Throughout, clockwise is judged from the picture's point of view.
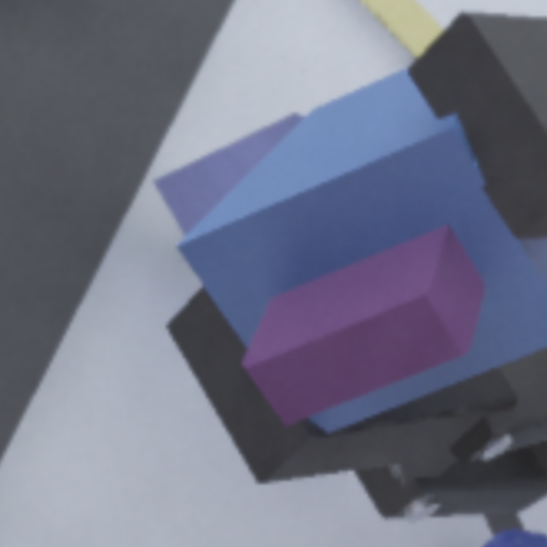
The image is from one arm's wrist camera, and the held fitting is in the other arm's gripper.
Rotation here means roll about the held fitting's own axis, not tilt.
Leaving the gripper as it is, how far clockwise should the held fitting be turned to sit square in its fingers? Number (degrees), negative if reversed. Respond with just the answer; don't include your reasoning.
-22
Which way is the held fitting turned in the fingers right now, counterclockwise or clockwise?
clockwise
